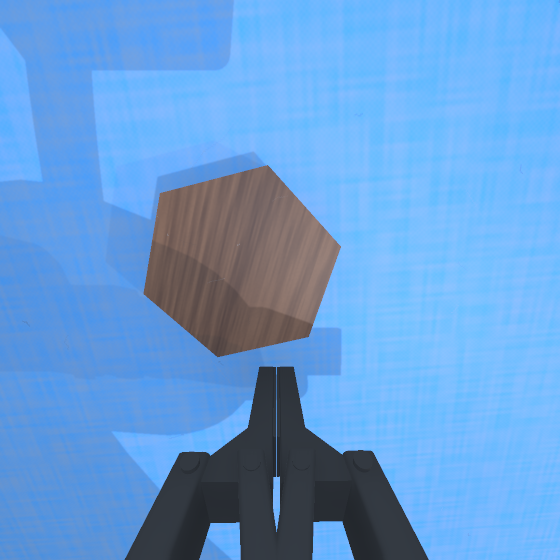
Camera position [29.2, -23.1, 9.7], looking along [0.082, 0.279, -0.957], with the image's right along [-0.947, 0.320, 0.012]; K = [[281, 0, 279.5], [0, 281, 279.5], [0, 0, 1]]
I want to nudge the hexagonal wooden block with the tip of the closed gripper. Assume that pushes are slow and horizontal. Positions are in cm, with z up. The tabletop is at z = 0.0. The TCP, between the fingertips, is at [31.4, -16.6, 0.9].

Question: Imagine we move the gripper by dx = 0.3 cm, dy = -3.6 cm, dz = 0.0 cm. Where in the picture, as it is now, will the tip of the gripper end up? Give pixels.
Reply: [232, 303]

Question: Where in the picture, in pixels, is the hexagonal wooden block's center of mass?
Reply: [242, 265]

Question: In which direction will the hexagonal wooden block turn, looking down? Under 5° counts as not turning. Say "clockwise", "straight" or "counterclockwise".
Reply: clockwise
